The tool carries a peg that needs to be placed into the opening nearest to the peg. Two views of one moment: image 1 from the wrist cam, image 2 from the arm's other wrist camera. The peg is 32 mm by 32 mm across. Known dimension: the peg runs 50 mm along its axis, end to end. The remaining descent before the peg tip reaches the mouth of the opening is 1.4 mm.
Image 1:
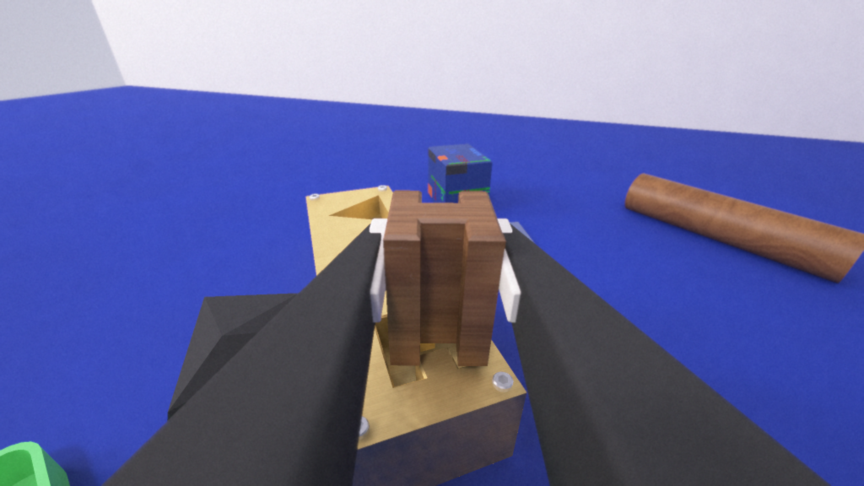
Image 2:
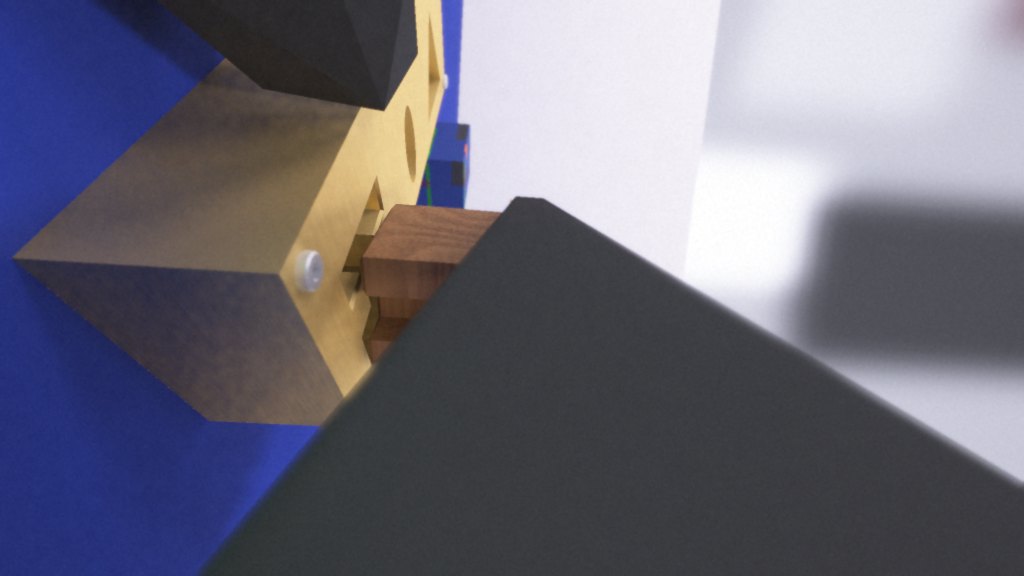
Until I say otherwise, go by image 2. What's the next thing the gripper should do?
Twist the peg 19 degrees anticlockwise, as seen from its back end. Move the peg 3.2 mm toward the top of the picture and 3.1 mm nearer to the camera. Then slide it straight in.
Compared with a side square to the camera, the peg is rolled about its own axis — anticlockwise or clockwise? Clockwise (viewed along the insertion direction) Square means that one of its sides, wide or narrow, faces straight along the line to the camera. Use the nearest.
Anticlockwise
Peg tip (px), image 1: (437,332)
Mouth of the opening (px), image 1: (425,337)
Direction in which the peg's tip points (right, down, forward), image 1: [-0.01, 0.86, 0.51]
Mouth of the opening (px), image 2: (373,270)
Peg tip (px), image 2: (381,283)
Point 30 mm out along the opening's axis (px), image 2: (491,277)
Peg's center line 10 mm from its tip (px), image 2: (420,285)
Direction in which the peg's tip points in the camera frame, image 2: [-1.00, -0.07, -0.05]
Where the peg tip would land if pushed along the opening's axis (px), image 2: (376,282)
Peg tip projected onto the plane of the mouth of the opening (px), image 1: (437,335)
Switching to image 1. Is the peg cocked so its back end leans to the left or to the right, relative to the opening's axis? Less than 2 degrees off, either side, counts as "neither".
neither
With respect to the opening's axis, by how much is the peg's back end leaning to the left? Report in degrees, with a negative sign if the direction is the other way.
-1
